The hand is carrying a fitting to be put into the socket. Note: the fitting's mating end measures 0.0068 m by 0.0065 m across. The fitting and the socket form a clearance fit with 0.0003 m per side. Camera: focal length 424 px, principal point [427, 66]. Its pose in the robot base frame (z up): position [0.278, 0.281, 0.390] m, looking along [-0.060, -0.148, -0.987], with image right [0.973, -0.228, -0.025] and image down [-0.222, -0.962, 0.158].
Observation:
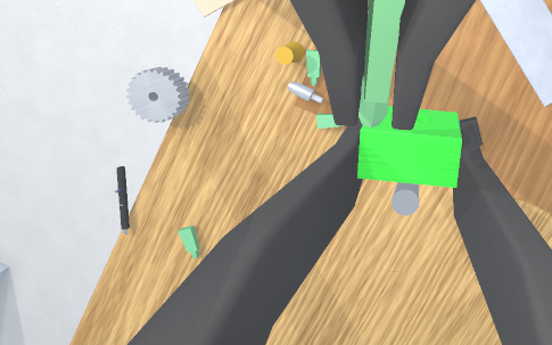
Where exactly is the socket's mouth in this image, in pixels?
[422, 118]

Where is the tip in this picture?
[370, 123]

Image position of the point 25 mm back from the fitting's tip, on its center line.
[383, 18]

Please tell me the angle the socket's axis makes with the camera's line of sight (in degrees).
71°

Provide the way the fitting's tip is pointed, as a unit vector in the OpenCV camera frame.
[-0.16, 0.92, 0.36]

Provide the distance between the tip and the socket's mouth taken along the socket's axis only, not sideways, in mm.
12 mm

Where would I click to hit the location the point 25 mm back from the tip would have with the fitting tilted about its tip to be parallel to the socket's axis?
[377, 14]

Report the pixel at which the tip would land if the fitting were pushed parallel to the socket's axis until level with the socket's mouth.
[366, 173]

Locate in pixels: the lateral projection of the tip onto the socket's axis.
[425, 82]

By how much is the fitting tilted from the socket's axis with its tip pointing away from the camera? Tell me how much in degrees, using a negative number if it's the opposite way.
9

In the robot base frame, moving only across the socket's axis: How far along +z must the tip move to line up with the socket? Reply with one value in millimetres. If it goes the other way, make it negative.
-43

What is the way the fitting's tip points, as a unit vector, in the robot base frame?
[-0.38, -0.90, -0.21]

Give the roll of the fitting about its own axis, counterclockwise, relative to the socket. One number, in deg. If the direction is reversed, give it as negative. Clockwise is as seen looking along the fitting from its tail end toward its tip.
13

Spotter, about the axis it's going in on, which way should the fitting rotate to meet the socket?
Clockwise

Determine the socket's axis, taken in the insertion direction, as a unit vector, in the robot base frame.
[-0.32, -0.95, -0.05]

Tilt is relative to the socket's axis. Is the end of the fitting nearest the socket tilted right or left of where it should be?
left

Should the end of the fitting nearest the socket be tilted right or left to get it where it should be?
right

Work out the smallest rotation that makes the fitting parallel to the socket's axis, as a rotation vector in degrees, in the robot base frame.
[-9, 3, 4]

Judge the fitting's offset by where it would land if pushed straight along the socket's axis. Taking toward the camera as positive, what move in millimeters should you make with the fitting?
-42 mm
